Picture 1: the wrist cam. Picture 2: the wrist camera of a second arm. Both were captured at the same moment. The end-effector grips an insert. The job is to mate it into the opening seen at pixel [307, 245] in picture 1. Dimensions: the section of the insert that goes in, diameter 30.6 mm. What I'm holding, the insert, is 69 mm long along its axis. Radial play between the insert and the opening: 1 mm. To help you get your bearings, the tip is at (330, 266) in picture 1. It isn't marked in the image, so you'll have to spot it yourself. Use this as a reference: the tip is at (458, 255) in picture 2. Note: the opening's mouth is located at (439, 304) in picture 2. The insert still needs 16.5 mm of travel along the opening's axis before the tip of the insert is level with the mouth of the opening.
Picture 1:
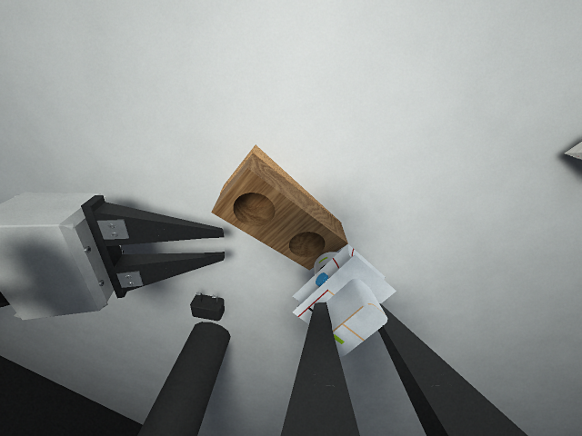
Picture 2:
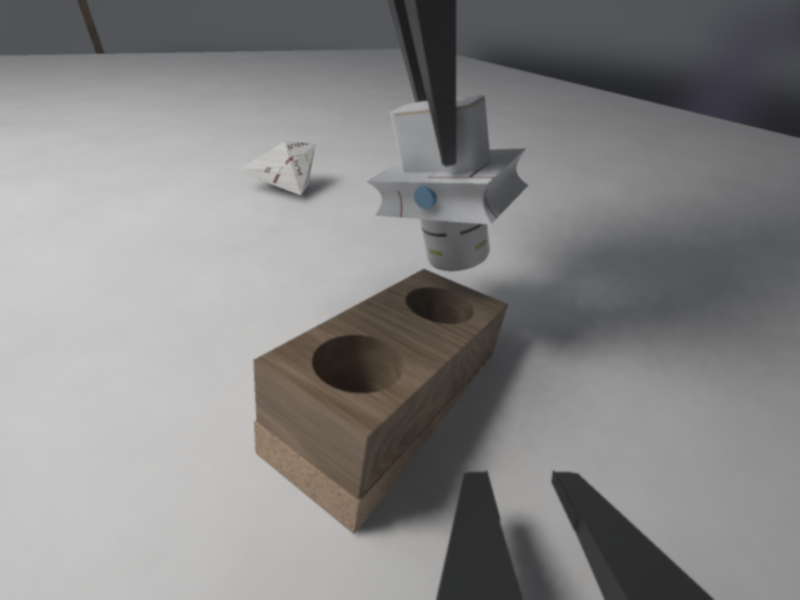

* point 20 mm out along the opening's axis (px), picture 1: (309, 262)
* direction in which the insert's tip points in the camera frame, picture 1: [0.00, -0.29, 0.96]
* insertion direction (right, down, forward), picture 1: [-0.02, -0.61, 0.79]
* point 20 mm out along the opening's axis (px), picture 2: (448, 265)
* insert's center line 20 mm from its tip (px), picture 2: (453, 218)
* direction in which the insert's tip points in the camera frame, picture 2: [0.20, 0.81, 0.55]
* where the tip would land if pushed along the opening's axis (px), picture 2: (451, 285)
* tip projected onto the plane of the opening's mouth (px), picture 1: (327, 252)
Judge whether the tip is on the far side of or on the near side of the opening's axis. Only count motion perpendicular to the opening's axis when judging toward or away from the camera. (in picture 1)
far side
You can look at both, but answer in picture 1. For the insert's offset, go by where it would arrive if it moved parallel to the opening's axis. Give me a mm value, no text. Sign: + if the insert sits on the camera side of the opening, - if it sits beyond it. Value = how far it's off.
-14.2
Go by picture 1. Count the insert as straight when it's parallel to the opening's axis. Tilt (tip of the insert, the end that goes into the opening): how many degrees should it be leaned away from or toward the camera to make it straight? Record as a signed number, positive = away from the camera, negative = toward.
-20°
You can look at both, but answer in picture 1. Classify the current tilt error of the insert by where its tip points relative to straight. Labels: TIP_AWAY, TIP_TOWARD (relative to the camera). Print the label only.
TIP_AWAY
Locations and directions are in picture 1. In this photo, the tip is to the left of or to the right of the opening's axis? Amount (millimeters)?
17.6 mm right
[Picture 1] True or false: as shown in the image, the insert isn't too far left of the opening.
True
